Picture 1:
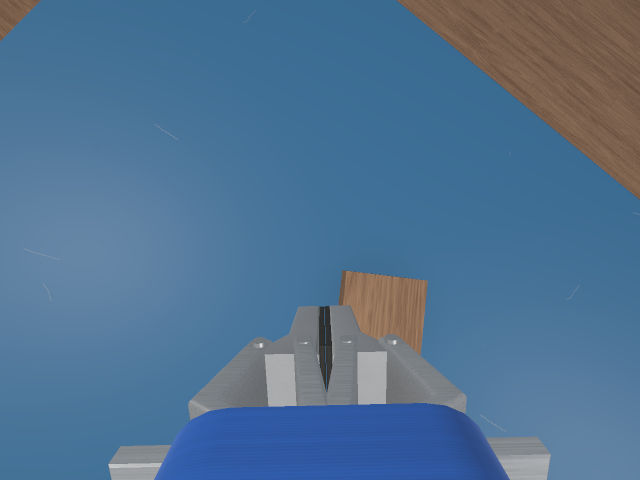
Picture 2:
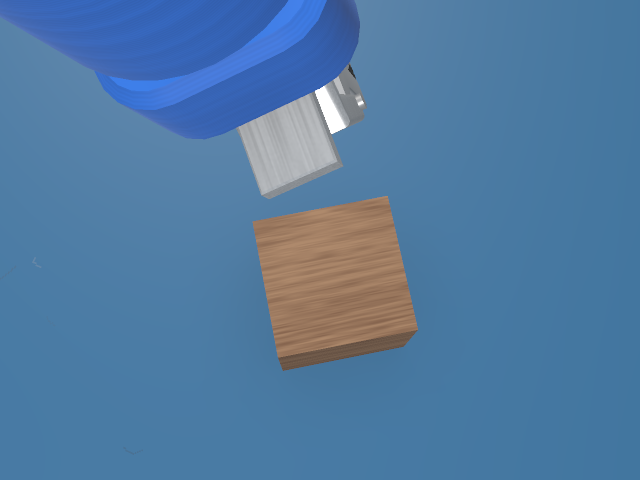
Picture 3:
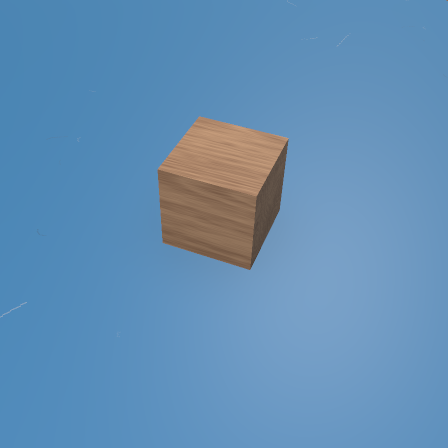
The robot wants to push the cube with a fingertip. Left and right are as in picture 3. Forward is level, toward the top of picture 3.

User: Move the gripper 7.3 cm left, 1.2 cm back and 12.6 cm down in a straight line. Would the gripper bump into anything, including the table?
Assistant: No
